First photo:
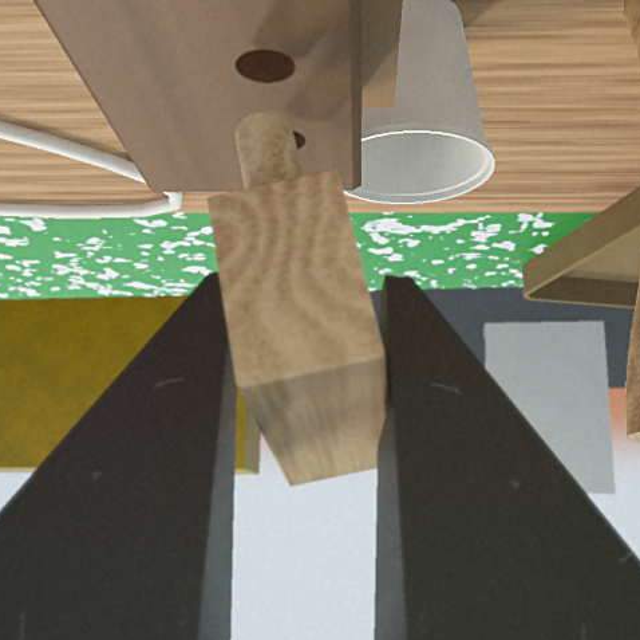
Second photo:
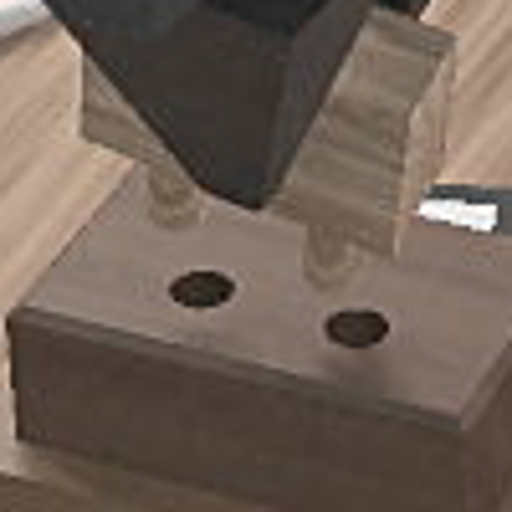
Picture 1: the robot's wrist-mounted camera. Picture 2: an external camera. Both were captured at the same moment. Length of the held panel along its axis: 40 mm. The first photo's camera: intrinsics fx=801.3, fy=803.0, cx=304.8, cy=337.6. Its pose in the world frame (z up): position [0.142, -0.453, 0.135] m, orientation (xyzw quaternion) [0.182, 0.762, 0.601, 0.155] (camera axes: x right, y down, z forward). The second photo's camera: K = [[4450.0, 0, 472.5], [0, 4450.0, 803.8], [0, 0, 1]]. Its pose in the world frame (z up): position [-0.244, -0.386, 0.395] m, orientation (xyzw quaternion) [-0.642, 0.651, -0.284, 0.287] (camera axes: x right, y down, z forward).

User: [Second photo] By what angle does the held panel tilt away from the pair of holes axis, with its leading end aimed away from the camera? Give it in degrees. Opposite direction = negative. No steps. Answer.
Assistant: 16.6
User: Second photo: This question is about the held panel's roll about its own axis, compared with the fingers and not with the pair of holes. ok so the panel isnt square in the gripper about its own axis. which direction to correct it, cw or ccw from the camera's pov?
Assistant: cw
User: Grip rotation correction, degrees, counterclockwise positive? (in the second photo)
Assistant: -6.9°
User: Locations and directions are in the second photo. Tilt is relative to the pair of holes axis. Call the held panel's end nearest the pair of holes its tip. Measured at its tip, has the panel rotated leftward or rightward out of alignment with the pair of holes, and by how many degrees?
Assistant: Leftward, 5.3°
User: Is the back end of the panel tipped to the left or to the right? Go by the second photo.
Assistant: right
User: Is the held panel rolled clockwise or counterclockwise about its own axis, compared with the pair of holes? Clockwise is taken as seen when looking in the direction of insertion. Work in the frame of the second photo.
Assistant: Counterclockwise
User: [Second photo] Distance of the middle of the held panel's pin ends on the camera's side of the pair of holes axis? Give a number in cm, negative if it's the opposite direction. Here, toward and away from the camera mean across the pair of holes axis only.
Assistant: -0.14
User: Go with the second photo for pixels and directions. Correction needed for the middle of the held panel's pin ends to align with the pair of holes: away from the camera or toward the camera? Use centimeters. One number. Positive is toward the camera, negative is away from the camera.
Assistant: 0.14
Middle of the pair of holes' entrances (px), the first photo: (273, 106)
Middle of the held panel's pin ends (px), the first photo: (274, 175)
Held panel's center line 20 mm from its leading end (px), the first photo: (299, 294)
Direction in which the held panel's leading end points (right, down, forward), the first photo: [-0.18, -0.88, 0.44]
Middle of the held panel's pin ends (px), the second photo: (252, 241)
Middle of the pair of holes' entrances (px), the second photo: (279, 308)
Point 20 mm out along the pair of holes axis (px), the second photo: (272, 170)
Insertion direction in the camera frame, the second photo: [0.01, 0.74, 0.67]
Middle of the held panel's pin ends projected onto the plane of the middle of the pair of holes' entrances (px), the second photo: (256, 303)
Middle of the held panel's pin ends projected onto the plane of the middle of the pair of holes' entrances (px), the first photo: (275, 117)
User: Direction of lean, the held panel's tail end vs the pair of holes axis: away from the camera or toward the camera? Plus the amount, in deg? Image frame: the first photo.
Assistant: 13.8° toward
